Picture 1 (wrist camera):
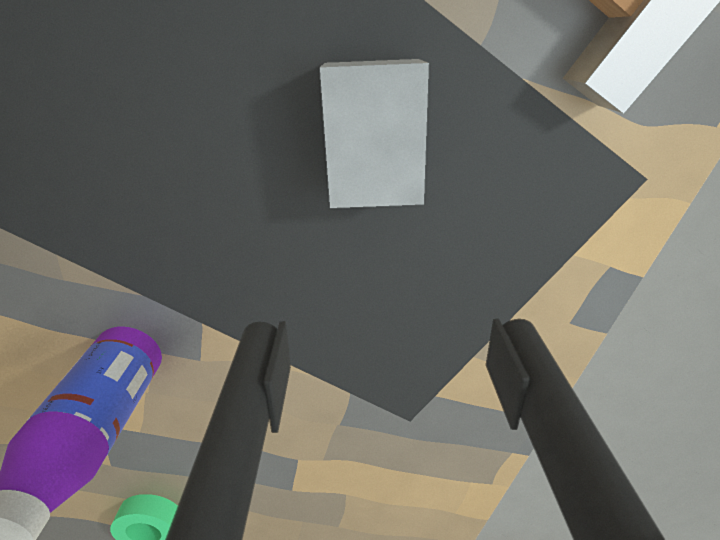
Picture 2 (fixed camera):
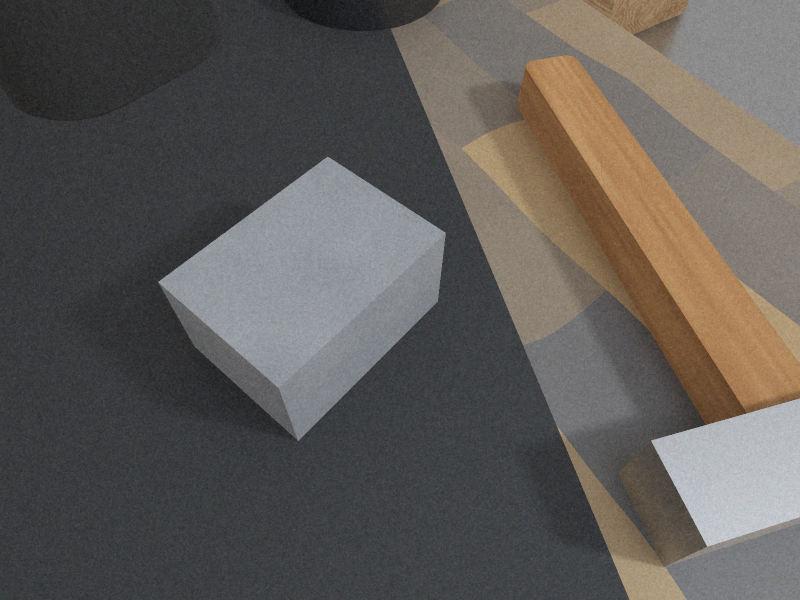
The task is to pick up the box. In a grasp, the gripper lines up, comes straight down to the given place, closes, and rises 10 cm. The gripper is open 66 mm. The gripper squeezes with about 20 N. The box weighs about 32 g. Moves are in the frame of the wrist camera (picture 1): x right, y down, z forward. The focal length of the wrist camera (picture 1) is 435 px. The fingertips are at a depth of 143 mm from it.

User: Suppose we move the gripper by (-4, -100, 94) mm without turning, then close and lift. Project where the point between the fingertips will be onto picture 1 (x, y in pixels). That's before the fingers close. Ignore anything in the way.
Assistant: (369, 131)

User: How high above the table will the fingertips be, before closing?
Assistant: 12 mm

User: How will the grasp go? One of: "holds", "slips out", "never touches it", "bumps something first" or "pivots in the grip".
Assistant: holds

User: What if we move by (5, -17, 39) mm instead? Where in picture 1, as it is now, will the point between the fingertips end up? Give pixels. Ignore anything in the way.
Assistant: (395, 286)

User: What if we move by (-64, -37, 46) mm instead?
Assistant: (234, 241)

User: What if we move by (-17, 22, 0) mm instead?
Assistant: (337, 409)

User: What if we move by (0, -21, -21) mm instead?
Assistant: (393, 282)

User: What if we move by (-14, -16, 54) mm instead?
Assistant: (349, 287)

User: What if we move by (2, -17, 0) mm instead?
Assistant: (394, 291)

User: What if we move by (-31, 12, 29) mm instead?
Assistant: (306, 361)

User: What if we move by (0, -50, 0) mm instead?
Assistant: (388, 191)
